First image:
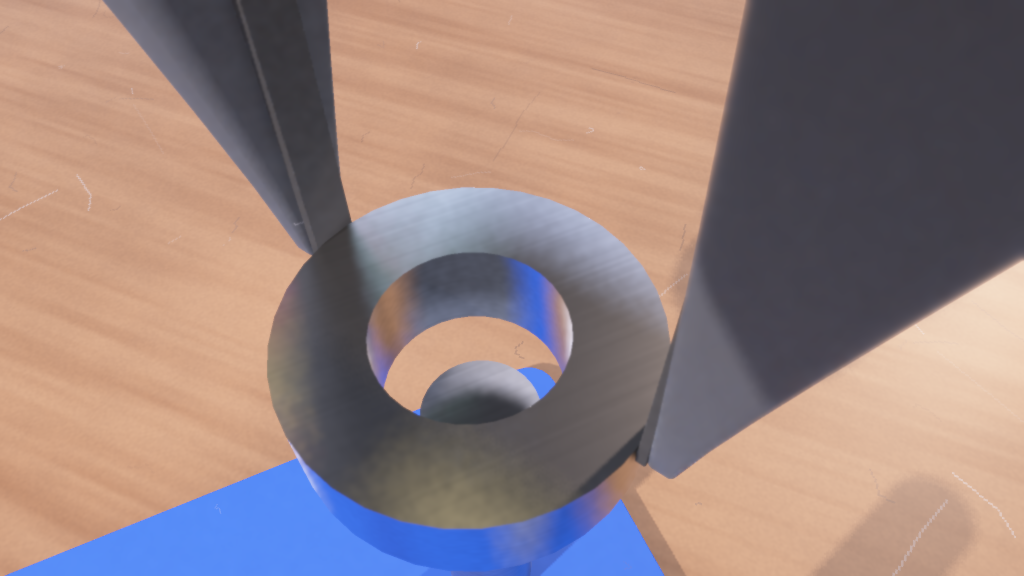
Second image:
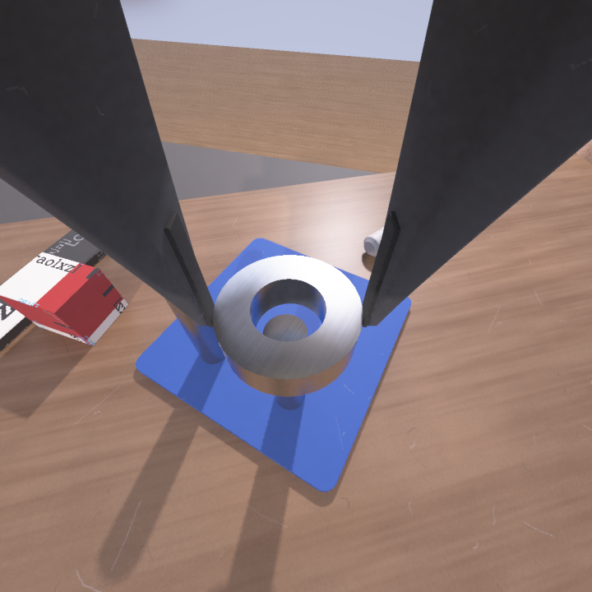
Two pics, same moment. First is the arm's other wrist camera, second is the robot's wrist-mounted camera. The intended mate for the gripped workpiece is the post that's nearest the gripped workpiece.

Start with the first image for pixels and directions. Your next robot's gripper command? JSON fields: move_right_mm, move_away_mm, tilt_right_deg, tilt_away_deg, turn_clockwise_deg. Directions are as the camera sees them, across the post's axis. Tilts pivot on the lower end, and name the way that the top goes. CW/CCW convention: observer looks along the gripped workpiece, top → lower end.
{"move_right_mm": 0.5, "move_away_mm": -1.3, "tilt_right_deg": 0, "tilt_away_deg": 0, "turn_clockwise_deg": 0}
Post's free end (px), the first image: [480, 412]
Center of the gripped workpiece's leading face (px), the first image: [474, 391]
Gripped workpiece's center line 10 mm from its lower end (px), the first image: [470, 335]
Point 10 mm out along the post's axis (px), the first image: [477, 360]
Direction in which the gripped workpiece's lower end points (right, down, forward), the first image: [0.00, 0.60, 0.80]
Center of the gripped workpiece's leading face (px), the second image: [289, 331]
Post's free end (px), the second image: [285, 332]
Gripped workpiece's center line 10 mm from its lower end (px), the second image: [288, 309]
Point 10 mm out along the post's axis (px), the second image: [283, 311]
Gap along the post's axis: 2 mm
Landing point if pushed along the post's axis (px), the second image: [289, 335]
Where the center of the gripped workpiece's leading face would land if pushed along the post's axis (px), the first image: [475, 401]
